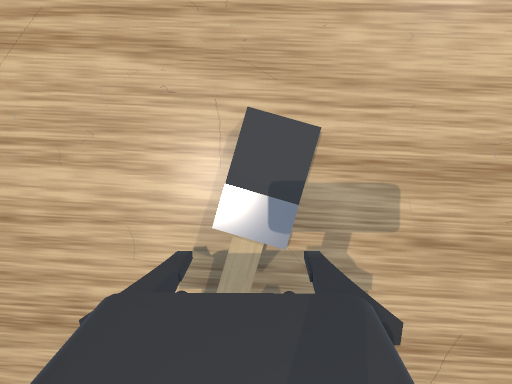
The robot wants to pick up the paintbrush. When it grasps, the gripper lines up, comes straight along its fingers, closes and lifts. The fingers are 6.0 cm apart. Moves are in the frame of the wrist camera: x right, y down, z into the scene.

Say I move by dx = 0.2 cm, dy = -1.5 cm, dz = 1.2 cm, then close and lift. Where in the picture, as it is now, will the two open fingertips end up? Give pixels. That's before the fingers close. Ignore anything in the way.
(200, 223) and (304, 223)

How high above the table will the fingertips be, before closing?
0.7 cm

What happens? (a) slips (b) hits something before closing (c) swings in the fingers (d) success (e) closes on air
d
